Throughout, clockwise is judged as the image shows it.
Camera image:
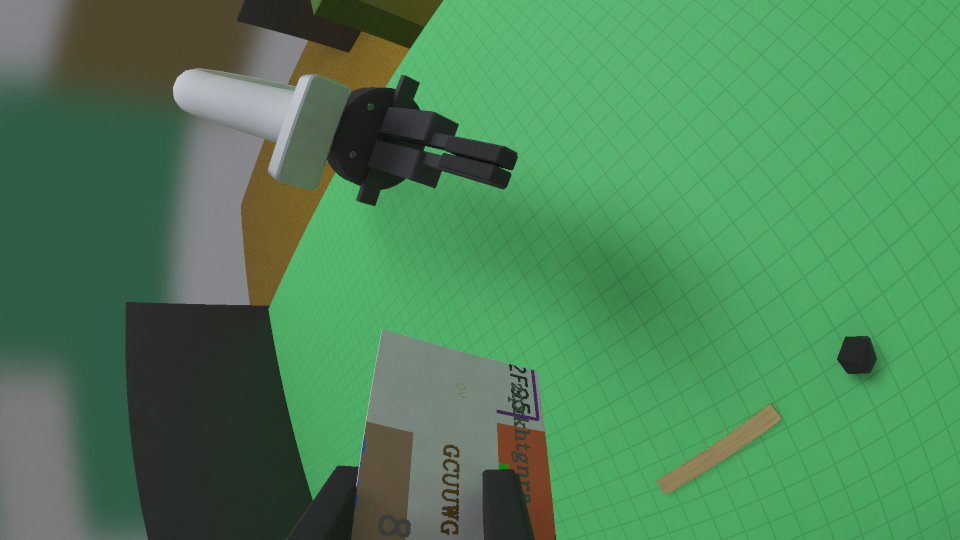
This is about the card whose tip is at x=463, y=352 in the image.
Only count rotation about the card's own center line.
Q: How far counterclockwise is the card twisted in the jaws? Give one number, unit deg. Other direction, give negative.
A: -24
